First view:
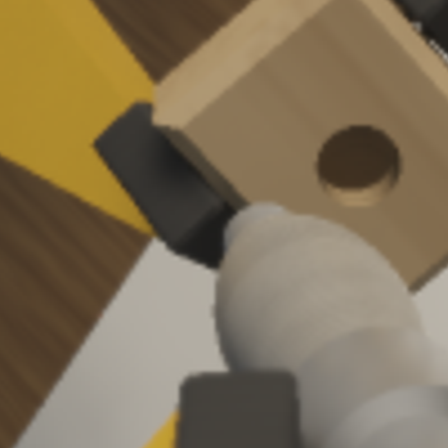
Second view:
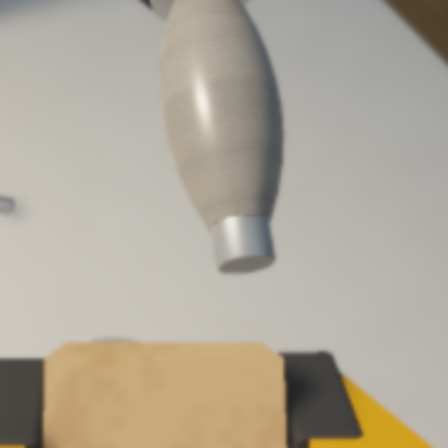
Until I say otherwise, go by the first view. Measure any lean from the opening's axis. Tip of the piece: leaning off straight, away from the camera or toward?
Toward
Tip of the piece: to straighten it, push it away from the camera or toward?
Away
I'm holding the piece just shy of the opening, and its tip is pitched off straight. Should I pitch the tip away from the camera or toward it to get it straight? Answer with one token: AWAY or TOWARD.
AWAY
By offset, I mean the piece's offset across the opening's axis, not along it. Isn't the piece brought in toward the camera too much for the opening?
No
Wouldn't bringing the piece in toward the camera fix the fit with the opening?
Yes
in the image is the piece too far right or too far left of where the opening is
too far left
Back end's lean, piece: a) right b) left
a
